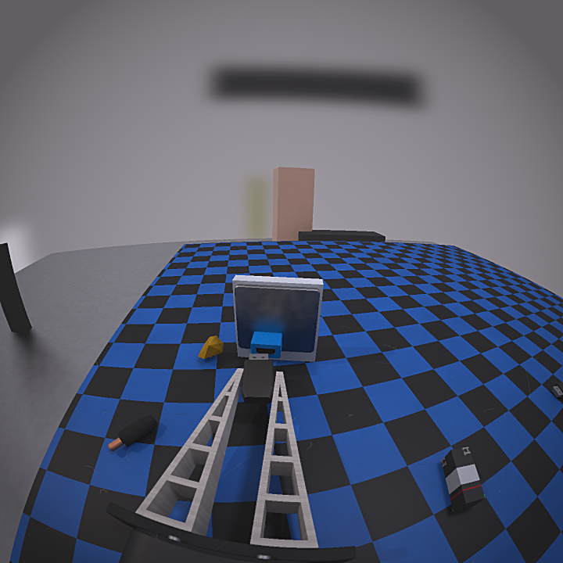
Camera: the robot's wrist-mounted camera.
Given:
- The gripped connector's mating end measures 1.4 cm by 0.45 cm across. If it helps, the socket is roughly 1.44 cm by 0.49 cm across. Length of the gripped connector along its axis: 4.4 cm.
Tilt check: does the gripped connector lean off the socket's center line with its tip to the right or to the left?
Left
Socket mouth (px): (265, 351)
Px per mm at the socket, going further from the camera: 1.0
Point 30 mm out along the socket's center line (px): (260, 377)
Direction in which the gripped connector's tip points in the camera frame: [-0.05, -0.38, 0.92]
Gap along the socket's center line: 0.65 cm
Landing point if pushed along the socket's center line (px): (260, 350)
